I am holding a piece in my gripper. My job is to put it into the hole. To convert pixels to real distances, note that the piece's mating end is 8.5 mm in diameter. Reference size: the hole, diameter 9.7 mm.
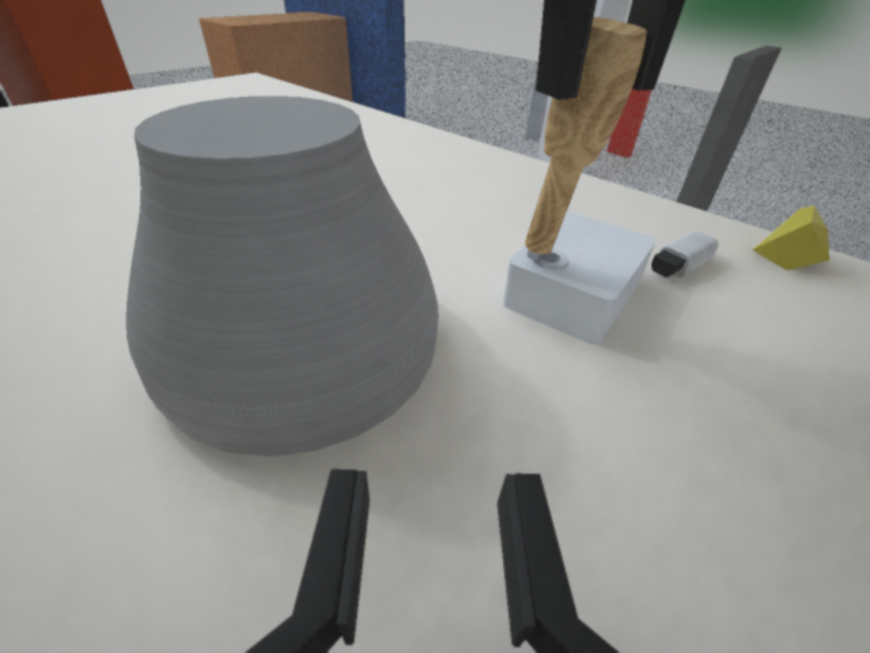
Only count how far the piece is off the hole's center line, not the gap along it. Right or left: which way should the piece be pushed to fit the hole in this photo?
It should be pushed to the right.
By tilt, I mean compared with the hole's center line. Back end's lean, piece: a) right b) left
a
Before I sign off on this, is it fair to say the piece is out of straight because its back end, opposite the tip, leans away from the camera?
No
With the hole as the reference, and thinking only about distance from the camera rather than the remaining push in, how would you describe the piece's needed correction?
Further from the camera
